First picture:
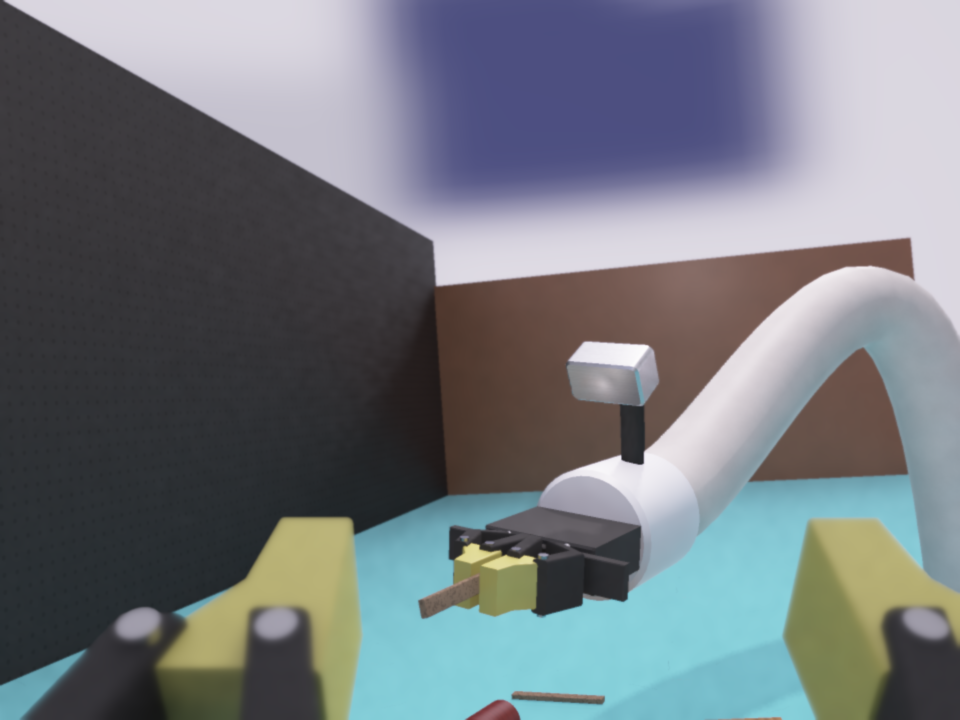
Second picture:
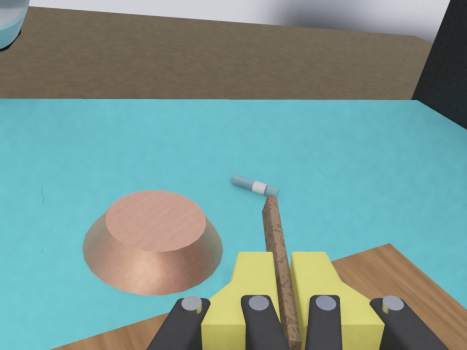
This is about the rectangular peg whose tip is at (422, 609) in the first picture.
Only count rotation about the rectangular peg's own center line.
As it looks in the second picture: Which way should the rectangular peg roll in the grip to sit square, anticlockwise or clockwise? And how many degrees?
15° anticlockwise
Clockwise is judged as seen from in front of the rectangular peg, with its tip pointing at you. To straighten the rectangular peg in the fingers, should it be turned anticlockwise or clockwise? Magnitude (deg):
15° clockwise
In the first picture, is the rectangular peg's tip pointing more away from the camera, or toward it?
toward
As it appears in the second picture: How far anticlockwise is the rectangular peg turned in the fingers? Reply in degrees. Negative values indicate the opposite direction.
-15
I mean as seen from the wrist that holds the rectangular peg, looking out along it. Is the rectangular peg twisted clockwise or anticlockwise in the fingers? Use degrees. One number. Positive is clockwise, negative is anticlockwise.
15
